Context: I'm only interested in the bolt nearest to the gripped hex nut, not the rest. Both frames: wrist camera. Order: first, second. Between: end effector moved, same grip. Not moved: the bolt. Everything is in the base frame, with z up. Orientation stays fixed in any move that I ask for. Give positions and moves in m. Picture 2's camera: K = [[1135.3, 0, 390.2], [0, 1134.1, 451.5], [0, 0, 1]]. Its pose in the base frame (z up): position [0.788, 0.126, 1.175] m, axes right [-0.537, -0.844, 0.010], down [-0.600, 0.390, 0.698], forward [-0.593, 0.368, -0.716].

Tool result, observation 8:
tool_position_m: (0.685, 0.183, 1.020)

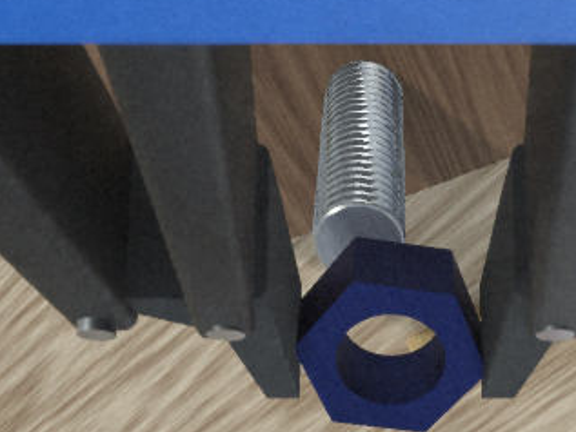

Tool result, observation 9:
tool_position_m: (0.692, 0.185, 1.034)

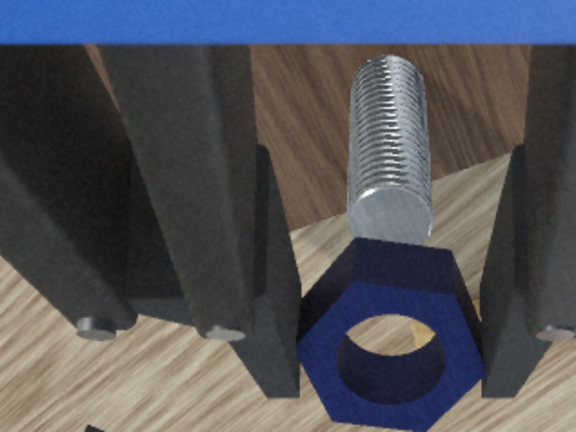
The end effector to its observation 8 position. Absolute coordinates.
(0.685, 0.183, 1.020)

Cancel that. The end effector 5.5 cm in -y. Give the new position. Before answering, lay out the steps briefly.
Now at (0.692, 0.185, 1.034)
Move by (0.000, -0.055, 0.000)
x: 0.692 + 0.000 = 0.692
y: 0.185 - 0.055 = 0.130
z: 1.034 + 0.000 = 1.034
So: (0.692, 0.130, 1.034)
